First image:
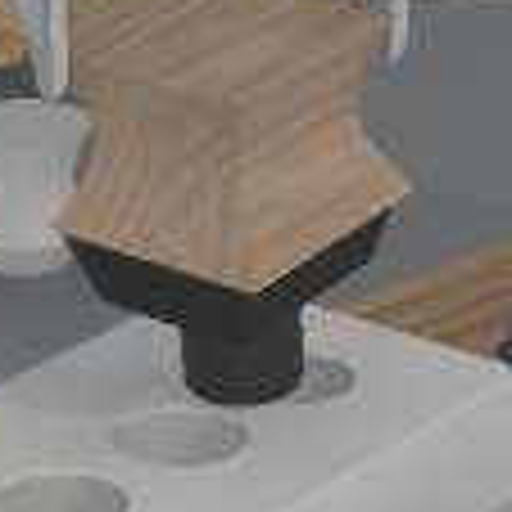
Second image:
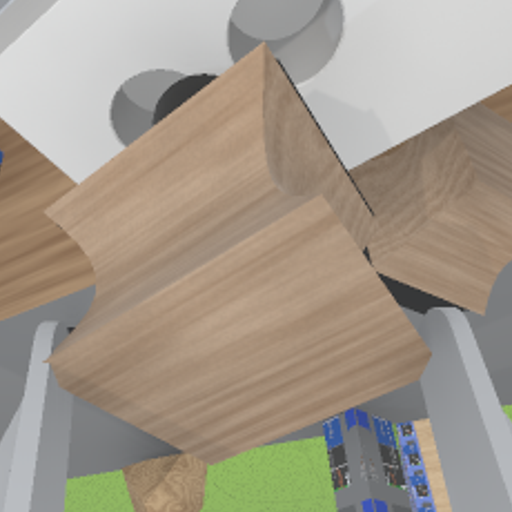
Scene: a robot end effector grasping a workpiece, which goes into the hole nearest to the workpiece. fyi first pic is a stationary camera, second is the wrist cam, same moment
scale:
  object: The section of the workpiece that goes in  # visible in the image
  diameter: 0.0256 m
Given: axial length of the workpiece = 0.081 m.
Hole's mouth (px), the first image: (290,376)
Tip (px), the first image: (244,378)
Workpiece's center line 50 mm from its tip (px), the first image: (229,166)
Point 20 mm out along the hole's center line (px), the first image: (289,290)
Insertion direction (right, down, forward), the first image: [0.04, 0.95, 0.32]
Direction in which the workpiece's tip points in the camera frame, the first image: [0.10, 0.92, 0.39]
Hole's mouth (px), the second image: (162,120)
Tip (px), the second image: (201,119)
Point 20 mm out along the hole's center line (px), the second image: (162,170)
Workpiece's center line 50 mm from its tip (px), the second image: (226,250)
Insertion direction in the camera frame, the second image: [-0.03, -0.84, 0.54]
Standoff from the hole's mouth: 1.3 mm
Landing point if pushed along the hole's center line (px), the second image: (200,116)
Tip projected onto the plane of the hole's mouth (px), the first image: (244,383)
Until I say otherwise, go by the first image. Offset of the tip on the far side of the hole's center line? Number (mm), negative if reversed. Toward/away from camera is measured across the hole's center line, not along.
-3.7
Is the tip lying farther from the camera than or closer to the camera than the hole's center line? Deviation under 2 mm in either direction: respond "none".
Closer
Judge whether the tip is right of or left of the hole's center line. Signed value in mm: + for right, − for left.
-9.6
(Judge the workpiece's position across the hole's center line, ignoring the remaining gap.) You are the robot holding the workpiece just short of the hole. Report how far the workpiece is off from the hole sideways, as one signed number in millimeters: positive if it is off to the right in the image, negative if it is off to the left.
-9.6 mm
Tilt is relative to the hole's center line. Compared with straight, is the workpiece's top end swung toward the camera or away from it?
The top end is swung toward the camera.
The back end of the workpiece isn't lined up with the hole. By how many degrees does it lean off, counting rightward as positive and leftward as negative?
-3°
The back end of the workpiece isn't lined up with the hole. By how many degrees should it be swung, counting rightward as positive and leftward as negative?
+3°
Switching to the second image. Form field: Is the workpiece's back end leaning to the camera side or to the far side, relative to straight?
The back end leans 4° to the camera side.
